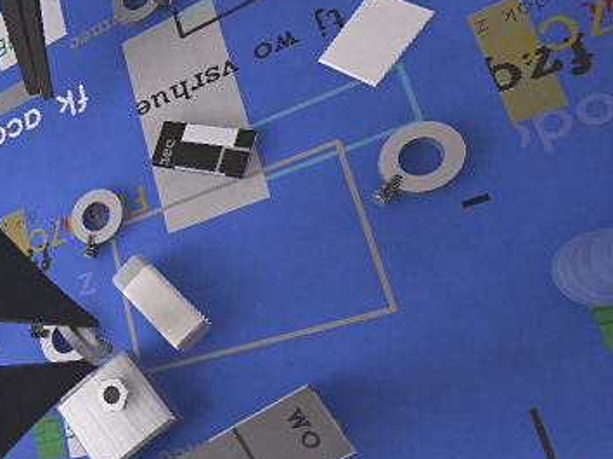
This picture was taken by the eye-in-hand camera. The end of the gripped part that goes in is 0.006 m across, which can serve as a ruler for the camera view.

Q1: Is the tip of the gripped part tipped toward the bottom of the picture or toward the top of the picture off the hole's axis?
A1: Down

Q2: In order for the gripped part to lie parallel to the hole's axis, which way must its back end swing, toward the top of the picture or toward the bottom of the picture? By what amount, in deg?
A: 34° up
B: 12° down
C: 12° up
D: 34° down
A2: B

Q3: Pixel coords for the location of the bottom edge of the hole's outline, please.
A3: [110, 404]

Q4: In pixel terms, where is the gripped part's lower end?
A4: [106, 350]

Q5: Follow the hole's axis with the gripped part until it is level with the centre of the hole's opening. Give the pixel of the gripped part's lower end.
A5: [107, 351]

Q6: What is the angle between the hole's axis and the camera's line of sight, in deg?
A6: 23°

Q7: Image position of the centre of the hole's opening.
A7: [111, 394]

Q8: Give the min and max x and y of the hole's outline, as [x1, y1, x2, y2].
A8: [103, 385, 120, 404]

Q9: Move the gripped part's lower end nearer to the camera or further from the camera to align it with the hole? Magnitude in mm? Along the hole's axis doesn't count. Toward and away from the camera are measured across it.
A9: Nearer, 3.4 mm

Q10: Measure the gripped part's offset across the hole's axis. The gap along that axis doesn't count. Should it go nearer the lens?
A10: Yes

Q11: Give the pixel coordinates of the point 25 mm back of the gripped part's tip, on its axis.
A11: [70, 328]

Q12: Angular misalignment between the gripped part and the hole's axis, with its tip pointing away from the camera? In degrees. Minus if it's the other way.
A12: -8
